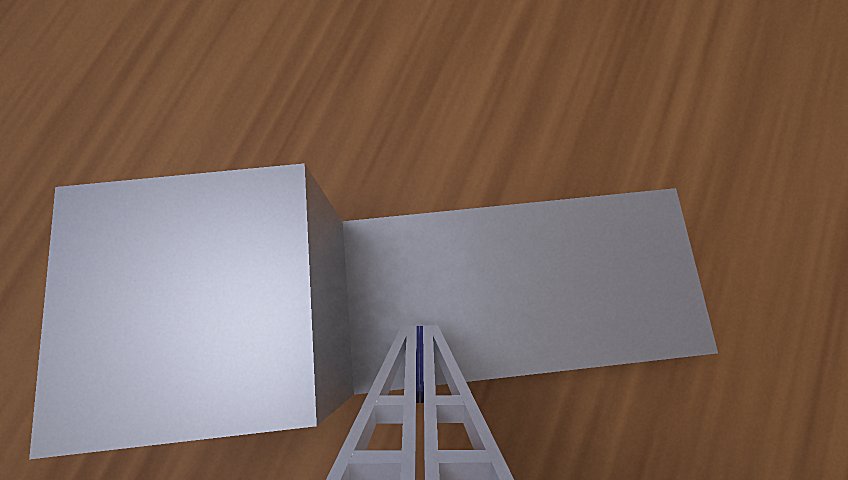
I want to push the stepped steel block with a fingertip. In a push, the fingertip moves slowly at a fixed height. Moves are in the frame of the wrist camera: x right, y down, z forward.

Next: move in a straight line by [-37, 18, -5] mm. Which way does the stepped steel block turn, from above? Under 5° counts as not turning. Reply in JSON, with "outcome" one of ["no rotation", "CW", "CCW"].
{"outcome": "CW"}
